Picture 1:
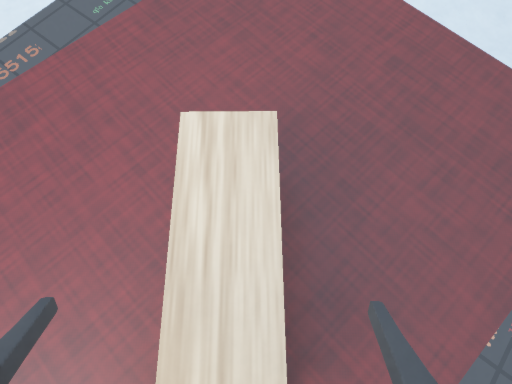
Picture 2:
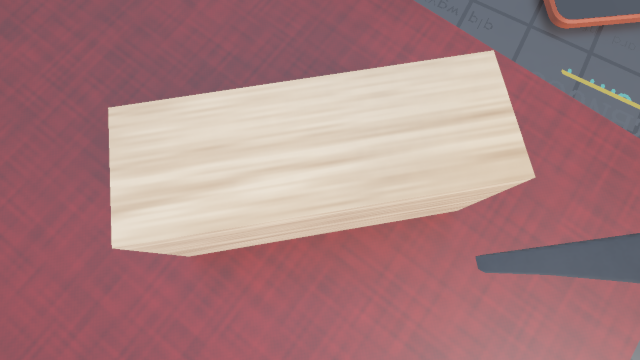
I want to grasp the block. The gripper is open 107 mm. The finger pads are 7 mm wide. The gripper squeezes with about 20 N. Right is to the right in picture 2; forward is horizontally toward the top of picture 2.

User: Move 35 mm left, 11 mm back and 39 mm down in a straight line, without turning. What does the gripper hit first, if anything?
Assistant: Nothing
